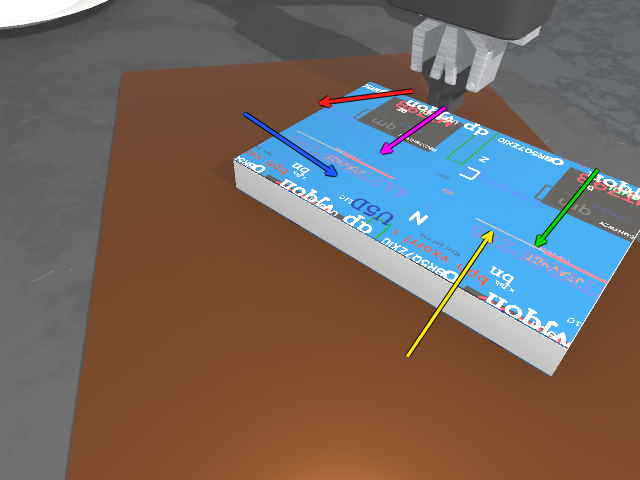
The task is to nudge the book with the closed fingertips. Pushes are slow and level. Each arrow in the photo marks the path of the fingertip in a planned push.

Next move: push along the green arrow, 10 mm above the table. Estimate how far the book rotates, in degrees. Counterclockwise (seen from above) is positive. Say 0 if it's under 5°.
-31
